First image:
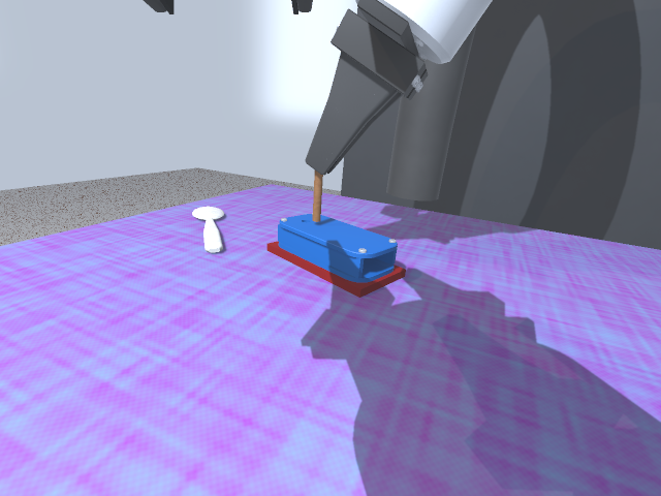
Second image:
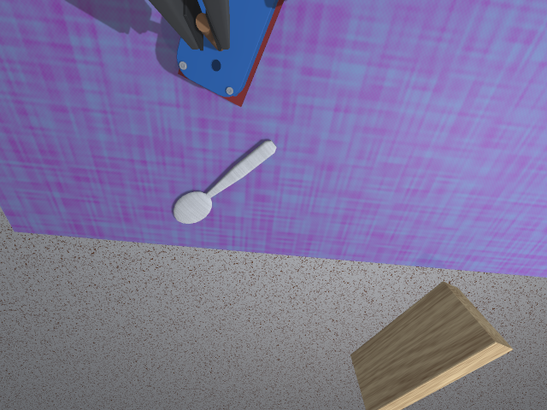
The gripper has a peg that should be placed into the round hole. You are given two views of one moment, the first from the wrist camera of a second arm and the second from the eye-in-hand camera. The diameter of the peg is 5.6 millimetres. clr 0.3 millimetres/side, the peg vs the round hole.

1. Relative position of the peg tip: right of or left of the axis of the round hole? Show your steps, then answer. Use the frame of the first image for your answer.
Tip at (316, 220), round hole at (305, 221)
Gap along the axis ≈ 3.1 mm
Pushed straight in, it lands at (316, 224)
Its miss has a component of 10.7 px right
Scale that way ≈ 1.44 px/mm
Offset = 10.7 / 1.44 = 7.4 mm
So: right

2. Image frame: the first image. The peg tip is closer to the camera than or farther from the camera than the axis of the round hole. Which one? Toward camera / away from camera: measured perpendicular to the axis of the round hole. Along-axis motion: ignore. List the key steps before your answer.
The first image: tip at (316, 220), round hole at (305, 221)
The second image: tip at (219, 45), round hole at (215, 65)
Let g be the gap along the axis, d the offset away from the first image's camera, and s the offset to the right in the first image
s ≈ 7.4 mm
In the first image it looks 1.0 mm out along the axis: 0.96 g + 0.28 d = 1.0
In the second image it looks -0.9 mm out along the axis: 0.23 g + 0.8 d + 0.55 s = -0.9
Solving: g = 3.1 mm, d = -7.1 mm
So: closer

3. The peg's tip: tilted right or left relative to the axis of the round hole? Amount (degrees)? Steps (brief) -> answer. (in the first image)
Tip at (316, 220)
30 mm back along its center line: (318, 177)
If it were straight, that would be at (319, 176)
The difference has a component of 0.8 px left
At about 1.54 px/mm, that's 0.8 / 1.54 = 0.5 mm
Its back end leans asin(0.5 / 30) = 1° that way, so its tip points right
So: right, 1 degree

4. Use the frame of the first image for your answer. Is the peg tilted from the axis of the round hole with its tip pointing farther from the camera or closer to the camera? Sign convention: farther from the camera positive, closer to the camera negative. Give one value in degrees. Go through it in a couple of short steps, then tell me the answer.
If it were straight, the peg would be seen about 74° from end-on
It's seen about 69° from end-on
Its back end leans 74 - 69 = 5° closer to the camera, so its tip points farther from the camera
So: 5
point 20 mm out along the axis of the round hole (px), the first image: (307, 193)
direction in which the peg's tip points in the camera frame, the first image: [-0.06, 0.90, 0.44]
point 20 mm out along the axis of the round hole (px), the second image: (206, 62)
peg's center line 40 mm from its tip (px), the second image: (207, 28)
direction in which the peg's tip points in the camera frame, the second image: [-0.10, -0.46, 0.88]
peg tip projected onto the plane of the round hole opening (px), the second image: (220, 46)
